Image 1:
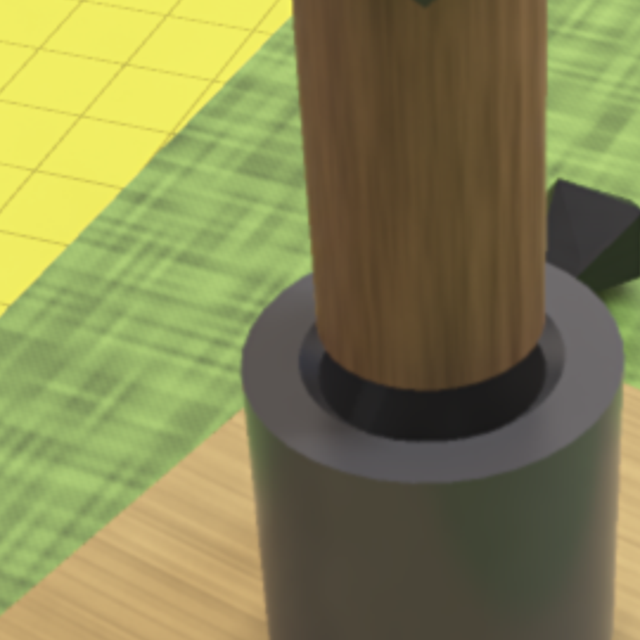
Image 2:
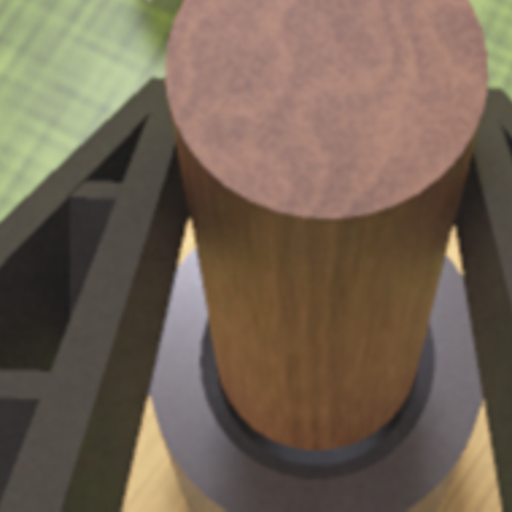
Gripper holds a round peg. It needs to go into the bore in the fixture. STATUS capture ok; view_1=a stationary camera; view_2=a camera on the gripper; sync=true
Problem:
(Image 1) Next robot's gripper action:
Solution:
It's lined up and straight, so slide it straight in.
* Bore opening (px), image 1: (431, 355)
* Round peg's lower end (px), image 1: (430, 317)
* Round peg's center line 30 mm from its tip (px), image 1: (421, 70)
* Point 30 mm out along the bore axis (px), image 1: (423, 116)
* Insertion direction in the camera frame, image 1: [0.05, 0.69, 0.72]
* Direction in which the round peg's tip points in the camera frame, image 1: [0.05, 0.69, 0.72]
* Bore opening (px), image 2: (317, 355)
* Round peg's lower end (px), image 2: (317, 343)
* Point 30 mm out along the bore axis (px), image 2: (320, 281)
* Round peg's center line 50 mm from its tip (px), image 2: (322, 199)
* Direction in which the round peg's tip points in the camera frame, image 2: [-0.03, 0.52, 0.85]
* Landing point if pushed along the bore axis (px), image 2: (317, 355)
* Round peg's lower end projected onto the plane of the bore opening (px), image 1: (431, 355)
